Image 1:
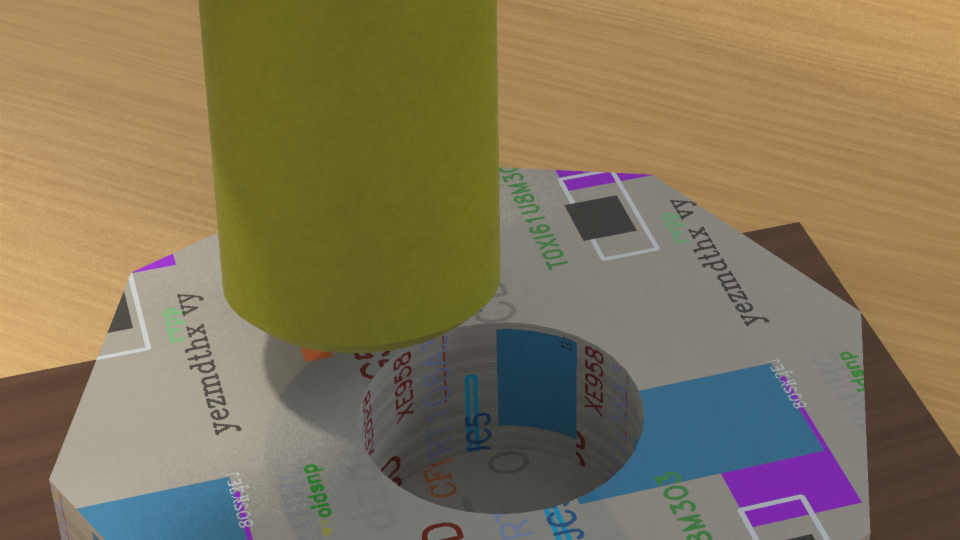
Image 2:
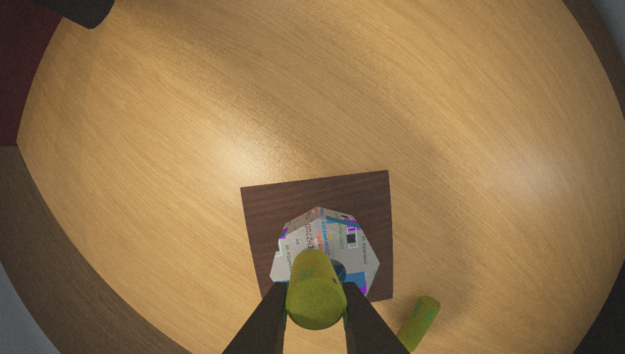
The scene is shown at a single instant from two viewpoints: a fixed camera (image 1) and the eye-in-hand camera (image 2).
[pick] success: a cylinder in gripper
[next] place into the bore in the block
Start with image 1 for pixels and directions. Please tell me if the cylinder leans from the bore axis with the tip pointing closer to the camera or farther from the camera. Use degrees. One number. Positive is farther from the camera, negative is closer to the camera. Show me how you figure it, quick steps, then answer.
If it were straight, the cylinder would be seen about 51° from end-on
It's seen about 62° from end-on
Its back end leans 62 - 51 = 11° farther from the camera, so its tip points closer to the camera
Final answer: -11

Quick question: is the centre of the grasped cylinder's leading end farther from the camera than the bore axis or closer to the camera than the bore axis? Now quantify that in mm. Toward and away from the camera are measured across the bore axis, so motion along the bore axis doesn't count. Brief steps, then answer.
Image 1: tip at [362, 293], bore at [501, 413]
Image 2: tip at [311, 267], bore at [327, 275]
Let g be the gap along the axis, d the offset away from image 1's camera, and s the offset to the right in image 1
s ≈ -13.7 mm
In image 1 it looks 12.8 mm out along the axis: 0.74 g + 0.67 d + 0.03 s = 12.8
In image 2 it looks -7.6 mm out along the axis: 0.48 g - 0.85 d + 0.21 s = -7.6
Solving: g = 8.5 mm, d = 10.3 mm
Final answer: Farther, 10.3 mm
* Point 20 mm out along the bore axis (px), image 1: [497, 260]
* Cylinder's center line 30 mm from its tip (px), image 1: [349, 23]
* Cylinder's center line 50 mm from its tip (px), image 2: [314, 292]
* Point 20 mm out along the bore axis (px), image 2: [329, 288]
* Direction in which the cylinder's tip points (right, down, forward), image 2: [-0.03, 0.09, 1.00]
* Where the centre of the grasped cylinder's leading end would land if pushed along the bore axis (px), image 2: [312, 262]
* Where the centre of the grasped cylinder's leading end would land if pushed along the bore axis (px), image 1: [367, 354]

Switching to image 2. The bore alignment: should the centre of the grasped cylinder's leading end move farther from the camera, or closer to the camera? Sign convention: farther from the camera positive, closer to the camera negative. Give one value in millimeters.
+12.6

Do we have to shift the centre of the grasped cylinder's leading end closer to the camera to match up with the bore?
No

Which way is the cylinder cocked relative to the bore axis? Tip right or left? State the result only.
Left

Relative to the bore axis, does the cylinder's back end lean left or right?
Right
